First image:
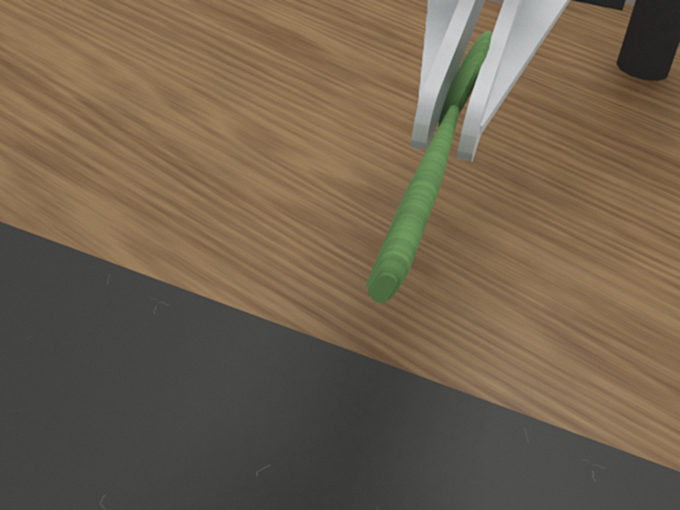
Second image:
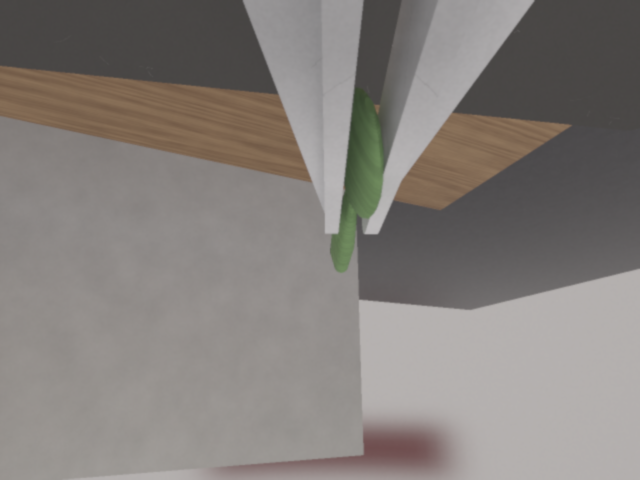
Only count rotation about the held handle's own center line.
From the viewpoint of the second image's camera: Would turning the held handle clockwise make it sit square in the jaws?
Yes
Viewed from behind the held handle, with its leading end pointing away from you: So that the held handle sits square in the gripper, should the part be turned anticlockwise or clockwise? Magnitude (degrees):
Clockwise, 16°
